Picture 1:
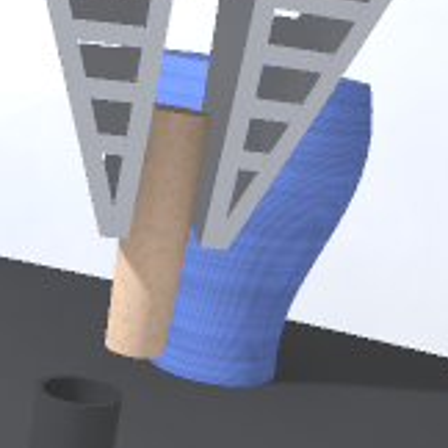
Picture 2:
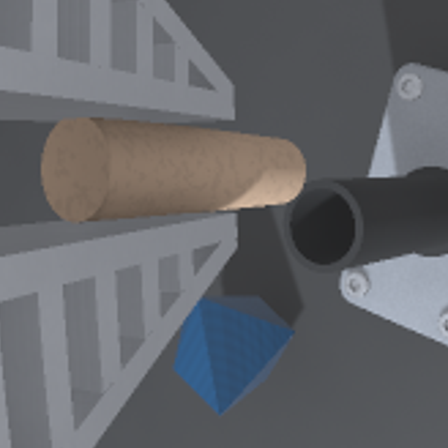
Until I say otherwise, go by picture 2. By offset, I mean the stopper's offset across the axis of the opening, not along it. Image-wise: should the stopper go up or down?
Down
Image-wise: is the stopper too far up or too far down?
Too far up
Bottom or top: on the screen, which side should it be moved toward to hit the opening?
bottom
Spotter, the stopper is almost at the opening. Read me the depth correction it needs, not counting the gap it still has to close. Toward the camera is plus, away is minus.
+2.7 mm
